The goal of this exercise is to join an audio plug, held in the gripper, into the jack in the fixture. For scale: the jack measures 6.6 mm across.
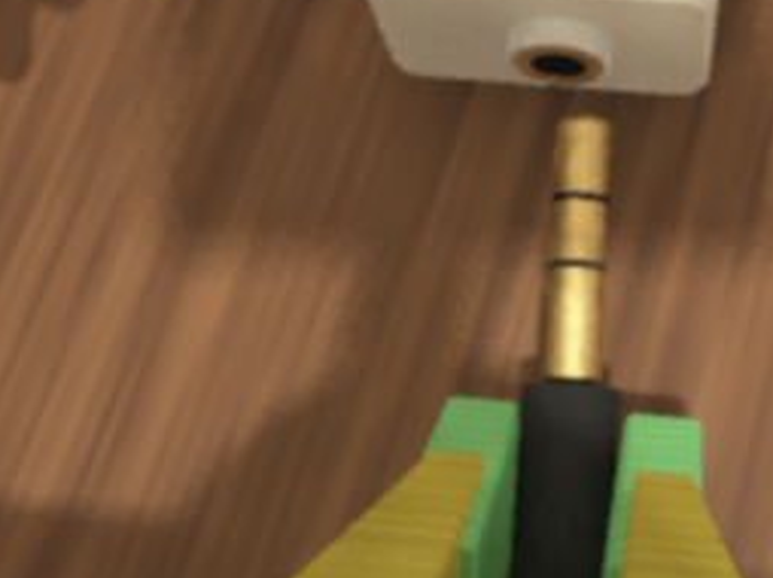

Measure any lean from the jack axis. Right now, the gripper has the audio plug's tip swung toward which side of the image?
Left
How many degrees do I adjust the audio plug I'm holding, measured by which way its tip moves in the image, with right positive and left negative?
3°
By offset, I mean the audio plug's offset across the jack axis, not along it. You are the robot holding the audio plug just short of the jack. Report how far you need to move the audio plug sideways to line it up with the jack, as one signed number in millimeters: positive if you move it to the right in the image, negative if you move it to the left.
-3.6 mm
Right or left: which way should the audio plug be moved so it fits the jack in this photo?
left
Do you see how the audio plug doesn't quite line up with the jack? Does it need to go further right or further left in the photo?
It needs to go further left.
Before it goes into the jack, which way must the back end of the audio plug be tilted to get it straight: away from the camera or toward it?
The back end must be tilted 6° toward the camera.
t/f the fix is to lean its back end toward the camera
true
